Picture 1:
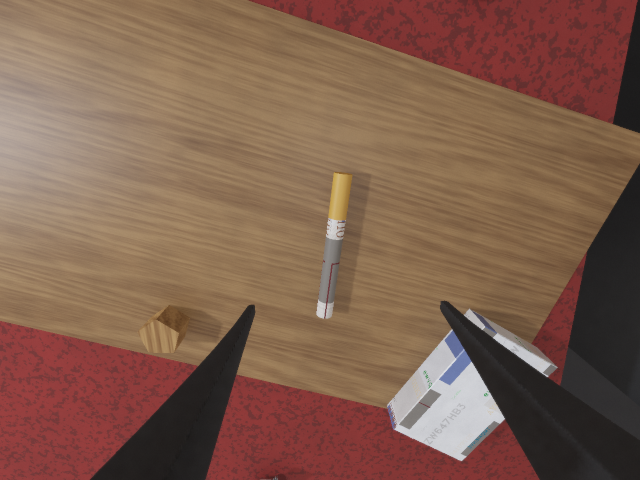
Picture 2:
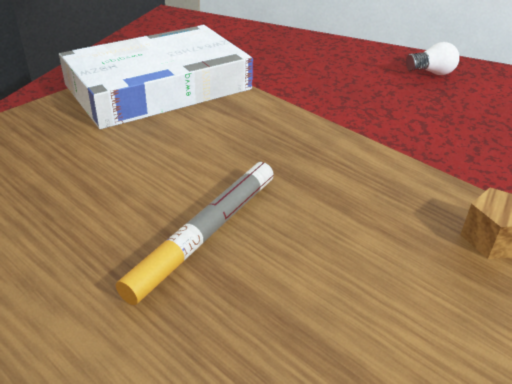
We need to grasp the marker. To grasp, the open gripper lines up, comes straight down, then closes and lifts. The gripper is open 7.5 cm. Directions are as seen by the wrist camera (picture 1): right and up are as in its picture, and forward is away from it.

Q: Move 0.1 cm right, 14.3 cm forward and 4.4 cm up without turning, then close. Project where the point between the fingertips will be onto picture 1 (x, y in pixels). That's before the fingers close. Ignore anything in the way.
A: (333, 220)

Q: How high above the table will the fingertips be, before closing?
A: 1.9 cm

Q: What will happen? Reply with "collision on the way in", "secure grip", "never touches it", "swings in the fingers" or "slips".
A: never touches it
